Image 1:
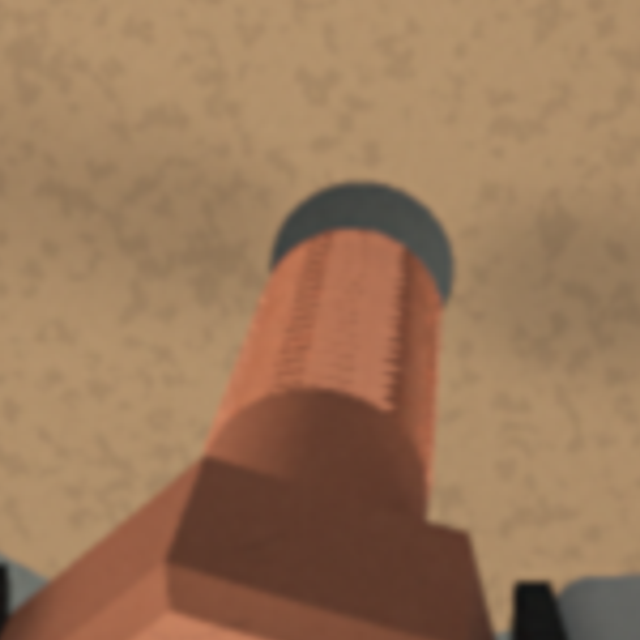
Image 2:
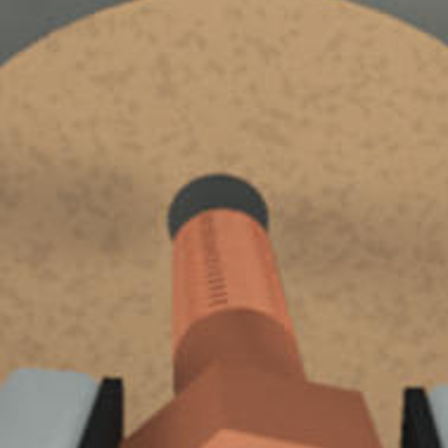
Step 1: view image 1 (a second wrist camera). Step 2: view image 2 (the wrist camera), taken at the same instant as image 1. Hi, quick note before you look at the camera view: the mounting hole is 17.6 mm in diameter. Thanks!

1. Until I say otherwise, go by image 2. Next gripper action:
It's lined up and straight, so guide it straight in.
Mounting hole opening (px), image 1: (361, 269)
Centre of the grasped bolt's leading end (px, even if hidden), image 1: (352, 312)
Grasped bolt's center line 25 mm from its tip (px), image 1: (331, 410)
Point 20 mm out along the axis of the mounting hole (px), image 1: (347, 334)
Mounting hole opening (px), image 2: (218, 221)
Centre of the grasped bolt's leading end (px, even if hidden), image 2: (222, 253)
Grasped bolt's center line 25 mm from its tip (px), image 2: (230, 313)
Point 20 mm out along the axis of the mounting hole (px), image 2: (223, 261)
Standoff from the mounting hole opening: 1.5 cm
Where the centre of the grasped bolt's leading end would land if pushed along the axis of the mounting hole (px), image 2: (218, 224)
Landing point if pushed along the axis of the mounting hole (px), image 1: (362, 264)

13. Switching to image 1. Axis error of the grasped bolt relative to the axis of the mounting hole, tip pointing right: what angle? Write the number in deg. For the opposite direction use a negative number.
0
